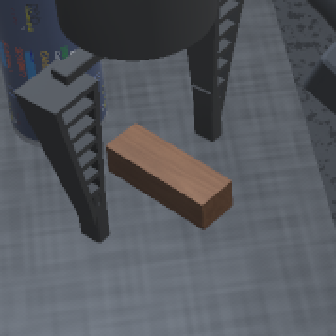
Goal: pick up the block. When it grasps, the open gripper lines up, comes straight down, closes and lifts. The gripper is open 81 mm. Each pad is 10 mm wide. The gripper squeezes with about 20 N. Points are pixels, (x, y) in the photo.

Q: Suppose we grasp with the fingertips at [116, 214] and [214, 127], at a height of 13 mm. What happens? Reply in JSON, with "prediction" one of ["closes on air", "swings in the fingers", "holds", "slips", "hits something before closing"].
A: {"prediction": "holds"}
